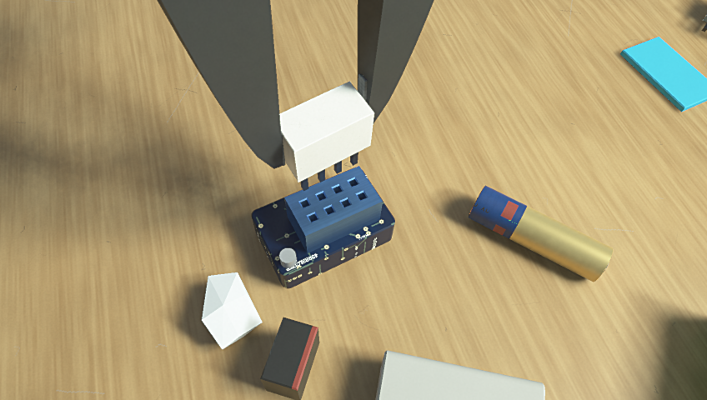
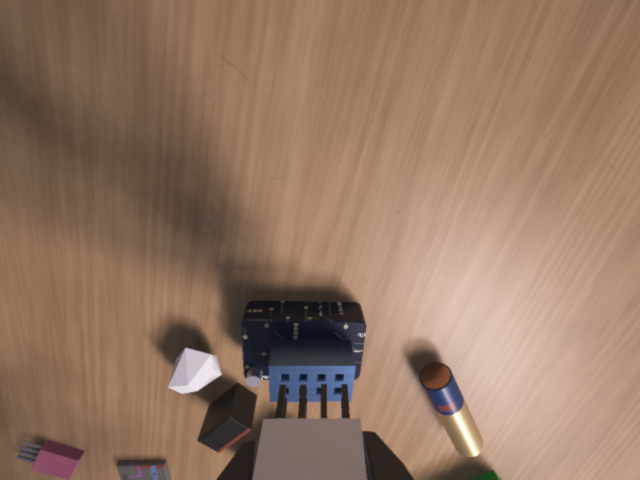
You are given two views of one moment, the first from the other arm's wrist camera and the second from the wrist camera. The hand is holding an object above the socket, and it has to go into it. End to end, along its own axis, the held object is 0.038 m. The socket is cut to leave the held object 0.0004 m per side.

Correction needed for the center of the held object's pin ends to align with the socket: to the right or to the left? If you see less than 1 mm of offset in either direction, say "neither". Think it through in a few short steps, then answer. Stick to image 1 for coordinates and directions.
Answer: Leading end at [324, 167], socket at [333, 199]
Gap along the axis ≈ 12.4 mm
Pushed straight in, it lands at [325, 183]
Its miss has a component of 8.1 px to the left
Scale that way ≈ 2.26 px/mm
Offset = 8.1 / 2.26 = 3.6 mm
=> right

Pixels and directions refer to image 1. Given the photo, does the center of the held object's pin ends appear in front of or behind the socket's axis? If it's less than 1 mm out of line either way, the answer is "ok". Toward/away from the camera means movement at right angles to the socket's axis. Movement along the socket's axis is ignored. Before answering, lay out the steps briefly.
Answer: Image 1: leading end at [324, 167], socket at [333, 199]
Image 2: leading end at [313, 393], socket at [311, 384]
Let g be the gap along the axis, d the offset away from image 1's camera, and s the offset to the right in image 1
s ≈ -3.6 mm
In image 1 it looks 13.4 mm out along the axis: 0.52 g + 0.85 d + 0.01 s = 13.4
In image 2 it looks 3.1 mm out along the axis: 0.74 g - 0.59 d + 0.33 s = 3.1
Solving: g = 12.4 mm, d = 8.2 mm
=> behind

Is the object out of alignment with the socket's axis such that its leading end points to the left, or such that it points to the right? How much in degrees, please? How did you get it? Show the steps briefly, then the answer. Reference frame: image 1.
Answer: Leading end at [324, 167]
30 mm back along its center line: [323, 128]
If it were straight, that would be at [323, 122]
The difference has a component of 0.3 px to the left
At about 2.66 px/mm, that's 0.3 / 2.66 = 0.1 mm
Its rear end leans asin(0.1 / 30) = 0° that way
=> 0 degrees

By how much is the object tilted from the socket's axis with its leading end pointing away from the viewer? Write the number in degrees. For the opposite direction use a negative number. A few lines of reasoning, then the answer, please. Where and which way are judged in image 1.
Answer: If it were straight, the object would be seen about 35° from end-on
It's seen about 30° from end-on
Its rear end leans 35 - 30 = 5° toward the viewer, so its leading end points away from the viewer
=> 5

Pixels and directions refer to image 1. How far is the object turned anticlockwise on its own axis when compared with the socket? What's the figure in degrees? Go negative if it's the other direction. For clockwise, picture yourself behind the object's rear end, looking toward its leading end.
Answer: 4

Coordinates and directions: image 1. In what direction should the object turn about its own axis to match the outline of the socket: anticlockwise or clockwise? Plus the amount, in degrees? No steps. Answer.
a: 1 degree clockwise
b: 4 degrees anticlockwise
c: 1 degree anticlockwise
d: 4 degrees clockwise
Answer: d
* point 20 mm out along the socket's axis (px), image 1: [333, 173]
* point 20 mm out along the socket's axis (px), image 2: [312, 426]
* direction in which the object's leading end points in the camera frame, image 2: [-0.01, -0.47, 0.88]
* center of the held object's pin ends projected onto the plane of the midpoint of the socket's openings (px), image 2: [313, 369]

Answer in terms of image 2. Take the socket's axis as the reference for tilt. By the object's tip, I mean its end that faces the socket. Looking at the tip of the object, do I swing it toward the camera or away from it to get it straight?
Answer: Away
